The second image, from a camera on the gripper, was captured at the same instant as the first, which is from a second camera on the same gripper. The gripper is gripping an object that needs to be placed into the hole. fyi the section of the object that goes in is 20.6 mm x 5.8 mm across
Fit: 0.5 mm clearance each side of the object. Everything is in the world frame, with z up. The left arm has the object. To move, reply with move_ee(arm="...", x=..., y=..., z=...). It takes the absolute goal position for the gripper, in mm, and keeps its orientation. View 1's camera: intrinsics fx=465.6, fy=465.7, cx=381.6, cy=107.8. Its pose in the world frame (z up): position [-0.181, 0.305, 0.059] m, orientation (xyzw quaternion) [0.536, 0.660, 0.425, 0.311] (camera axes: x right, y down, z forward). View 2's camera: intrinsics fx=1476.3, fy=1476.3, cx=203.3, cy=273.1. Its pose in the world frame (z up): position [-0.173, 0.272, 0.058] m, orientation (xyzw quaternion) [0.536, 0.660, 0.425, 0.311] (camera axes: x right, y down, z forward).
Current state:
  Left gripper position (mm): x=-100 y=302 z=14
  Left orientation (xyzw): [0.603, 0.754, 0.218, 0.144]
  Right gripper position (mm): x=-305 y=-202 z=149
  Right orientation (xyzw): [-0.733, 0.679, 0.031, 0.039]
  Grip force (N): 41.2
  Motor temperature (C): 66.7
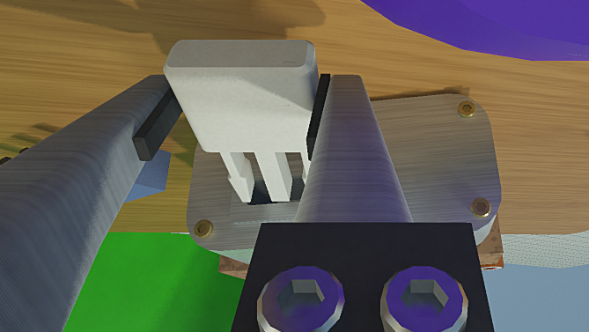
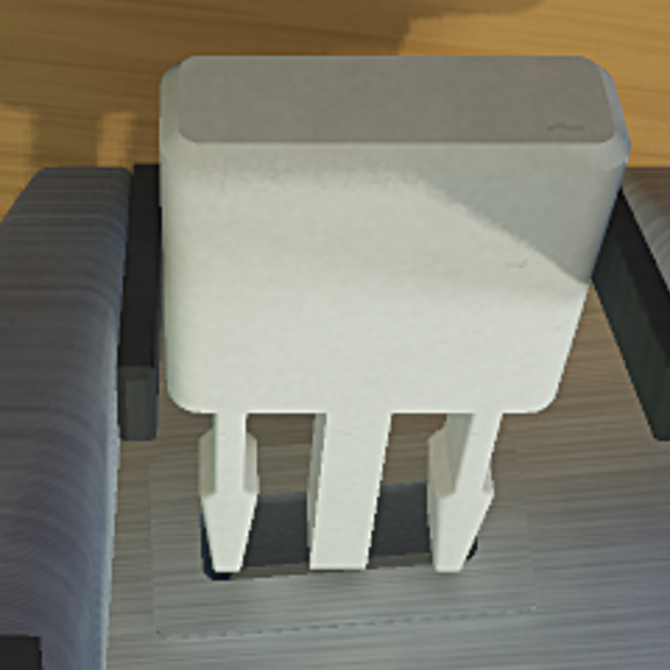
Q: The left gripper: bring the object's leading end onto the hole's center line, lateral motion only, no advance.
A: move_ee(arm="left", x=-100, y=302, z=12)
